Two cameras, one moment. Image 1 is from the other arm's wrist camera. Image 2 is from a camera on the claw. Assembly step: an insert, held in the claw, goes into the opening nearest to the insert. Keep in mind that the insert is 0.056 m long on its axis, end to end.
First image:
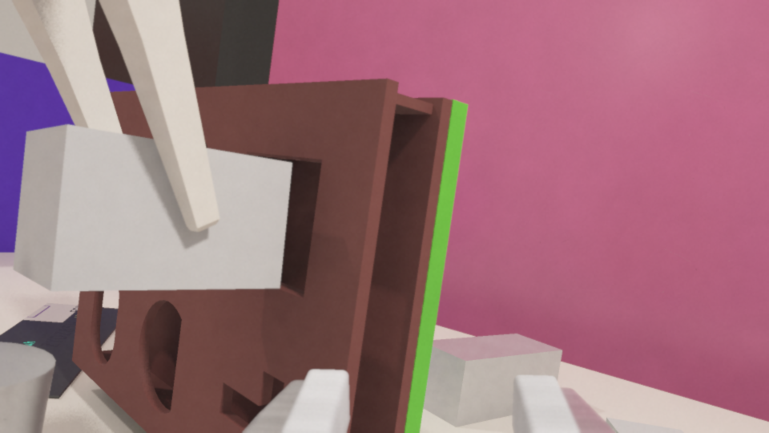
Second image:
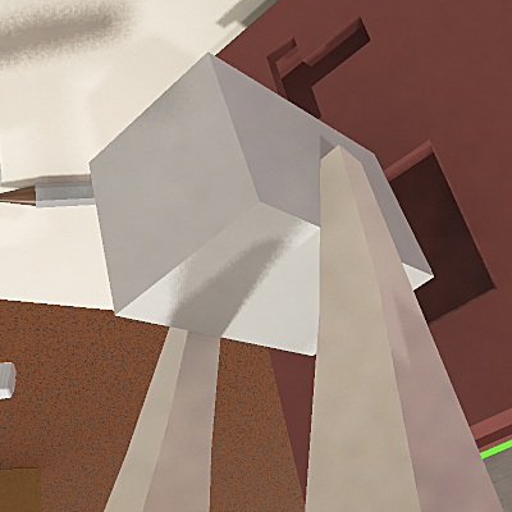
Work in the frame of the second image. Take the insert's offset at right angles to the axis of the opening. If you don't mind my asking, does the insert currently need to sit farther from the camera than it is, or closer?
closer
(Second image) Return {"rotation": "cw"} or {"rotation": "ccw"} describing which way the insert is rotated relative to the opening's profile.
{"rotation": "ccw"}
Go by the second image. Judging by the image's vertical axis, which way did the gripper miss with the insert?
Down
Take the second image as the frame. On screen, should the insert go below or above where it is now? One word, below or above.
above
